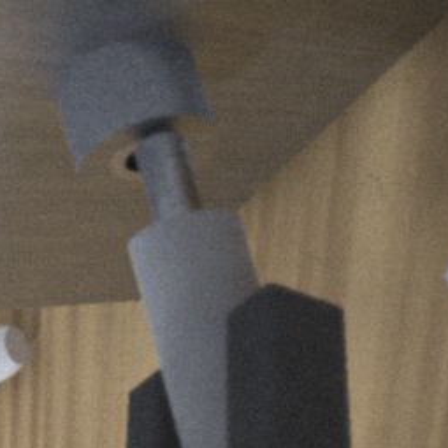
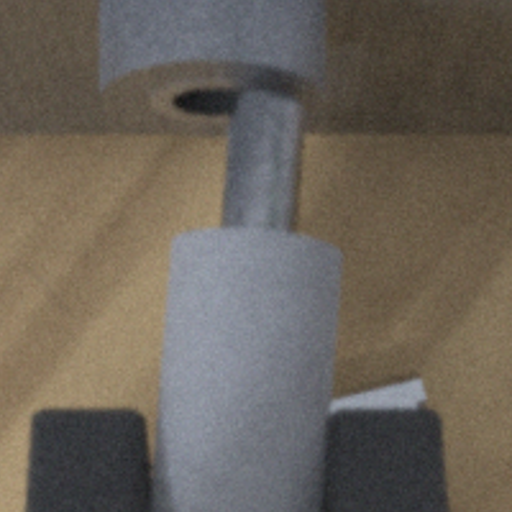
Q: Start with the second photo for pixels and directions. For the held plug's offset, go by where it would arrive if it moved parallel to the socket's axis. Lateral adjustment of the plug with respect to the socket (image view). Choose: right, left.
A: Left
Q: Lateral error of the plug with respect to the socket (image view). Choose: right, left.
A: Right
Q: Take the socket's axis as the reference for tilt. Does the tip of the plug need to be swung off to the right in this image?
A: No.
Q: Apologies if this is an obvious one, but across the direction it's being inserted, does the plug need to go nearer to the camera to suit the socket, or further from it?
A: further
